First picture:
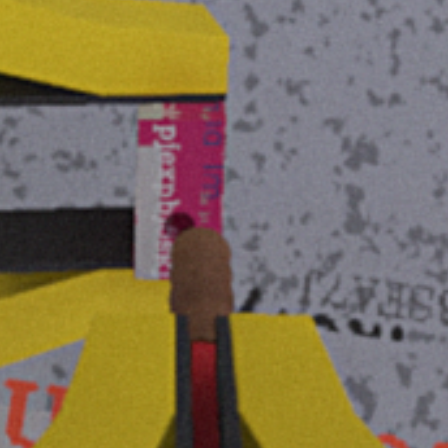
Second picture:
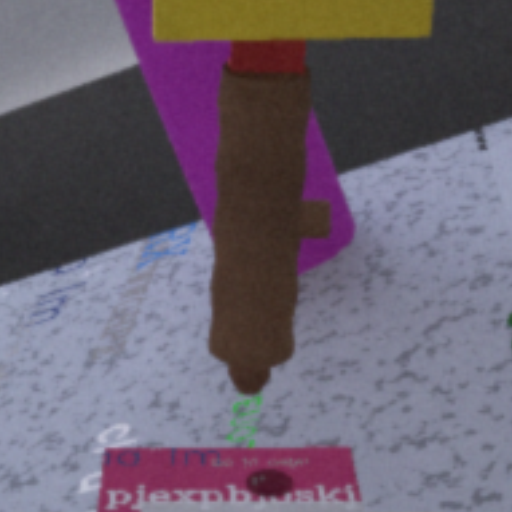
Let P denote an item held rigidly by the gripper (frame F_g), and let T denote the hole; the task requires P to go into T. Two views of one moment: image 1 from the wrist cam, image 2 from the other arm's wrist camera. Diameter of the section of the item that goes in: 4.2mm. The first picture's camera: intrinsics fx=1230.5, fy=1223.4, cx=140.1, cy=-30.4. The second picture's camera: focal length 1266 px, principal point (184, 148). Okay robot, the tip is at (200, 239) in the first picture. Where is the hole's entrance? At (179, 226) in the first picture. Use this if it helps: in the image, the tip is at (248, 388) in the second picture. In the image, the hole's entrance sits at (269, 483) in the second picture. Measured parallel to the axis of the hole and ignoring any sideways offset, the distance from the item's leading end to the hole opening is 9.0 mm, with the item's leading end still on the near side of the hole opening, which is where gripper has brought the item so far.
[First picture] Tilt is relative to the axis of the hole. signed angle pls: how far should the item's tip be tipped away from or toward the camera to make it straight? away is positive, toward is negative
+2°
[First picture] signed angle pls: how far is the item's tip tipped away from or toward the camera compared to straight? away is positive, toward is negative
-2°
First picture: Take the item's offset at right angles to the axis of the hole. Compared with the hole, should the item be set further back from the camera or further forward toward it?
Further back
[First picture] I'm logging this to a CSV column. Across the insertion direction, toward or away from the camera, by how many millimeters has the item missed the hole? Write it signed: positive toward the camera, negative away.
2
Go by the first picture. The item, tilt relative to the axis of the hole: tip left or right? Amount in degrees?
right, 1°
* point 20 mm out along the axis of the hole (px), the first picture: (180, 288)
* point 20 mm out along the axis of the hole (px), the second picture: (273, 299)
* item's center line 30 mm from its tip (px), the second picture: (264, 95)
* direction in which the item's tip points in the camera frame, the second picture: [-0.03, 0.93, 0.35]
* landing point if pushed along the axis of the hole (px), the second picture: (247, 466)
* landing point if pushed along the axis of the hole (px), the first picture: (198, 214)
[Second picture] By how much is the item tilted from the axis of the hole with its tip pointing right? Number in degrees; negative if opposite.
-2
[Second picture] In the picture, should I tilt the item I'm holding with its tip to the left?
No
